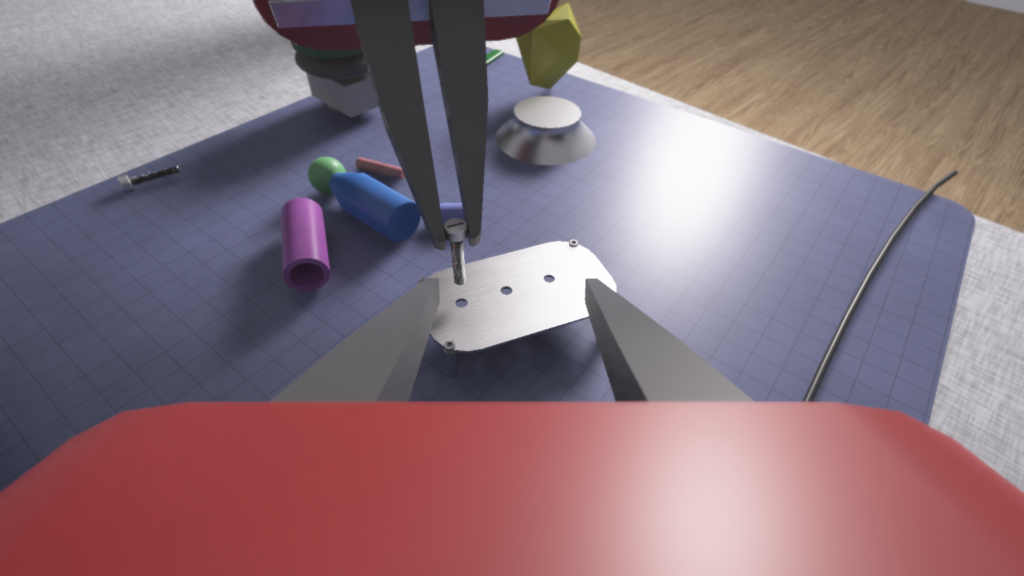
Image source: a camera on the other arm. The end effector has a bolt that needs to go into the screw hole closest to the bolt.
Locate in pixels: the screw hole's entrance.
(461, 302)
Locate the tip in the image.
(459, 281)
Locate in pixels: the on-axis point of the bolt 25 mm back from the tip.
(456, 234)
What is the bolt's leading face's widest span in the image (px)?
11 px
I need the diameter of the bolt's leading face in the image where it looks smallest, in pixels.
8 px
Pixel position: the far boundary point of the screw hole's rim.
(461, 298)
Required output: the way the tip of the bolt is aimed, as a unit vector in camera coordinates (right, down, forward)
[-0.01, 0.71, 0.71]
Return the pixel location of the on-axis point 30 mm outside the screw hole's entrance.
(457, 248)
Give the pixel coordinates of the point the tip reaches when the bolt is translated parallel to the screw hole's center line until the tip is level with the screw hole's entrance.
(460, 294)
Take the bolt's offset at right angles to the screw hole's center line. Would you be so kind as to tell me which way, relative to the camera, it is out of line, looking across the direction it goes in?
Away from the camera
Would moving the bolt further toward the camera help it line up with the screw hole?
Yes
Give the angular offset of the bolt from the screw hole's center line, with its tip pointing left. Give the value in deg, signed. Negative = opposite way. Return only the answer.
0
